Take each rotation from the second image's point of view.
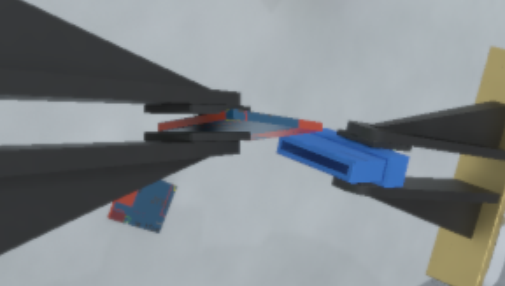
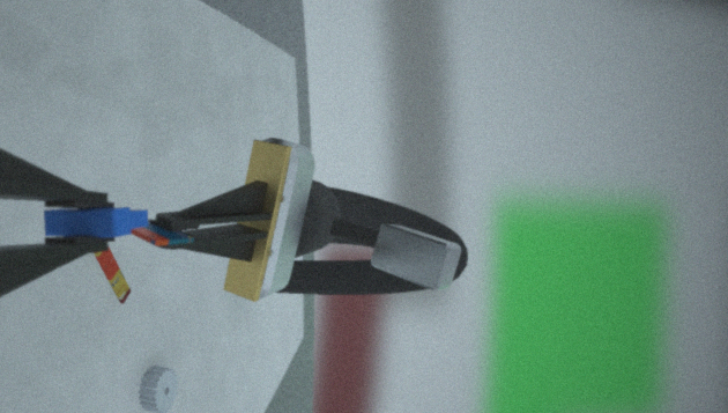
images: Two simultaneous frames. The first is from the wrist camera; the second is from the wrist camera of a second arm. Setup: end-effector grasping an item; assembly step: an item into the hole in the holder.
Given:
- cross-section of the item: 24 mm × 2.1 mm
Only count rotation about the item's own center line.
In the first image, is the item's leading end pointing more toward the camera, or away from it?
Away
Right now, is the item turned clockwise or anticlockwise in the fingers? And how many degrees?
Clockwise, 7°
